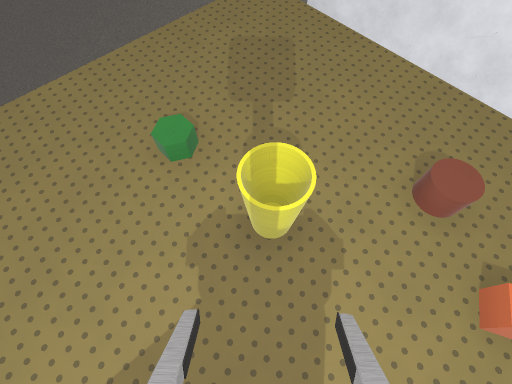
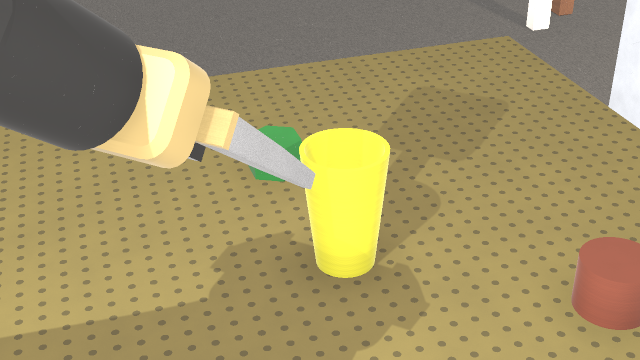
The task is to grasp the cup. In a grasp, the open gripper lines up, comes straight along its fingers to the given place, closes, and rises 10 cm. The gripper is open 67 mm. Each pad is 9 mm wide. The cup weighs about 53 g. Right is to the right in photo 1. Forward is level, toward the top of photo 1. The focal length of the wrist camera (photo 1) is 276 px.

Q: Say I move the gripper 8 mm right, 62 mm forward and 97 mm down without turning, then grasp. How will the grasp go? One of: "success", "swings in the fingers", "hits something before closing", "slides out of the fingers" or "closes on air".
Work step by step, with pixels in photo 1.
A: Open fingertips: [234, 248] and [308, 249]
Their height above the table: 38 mm
Way in: clear.
Between the pads: nothing. They close 22 mm to the side of it.
Answer: closes on air
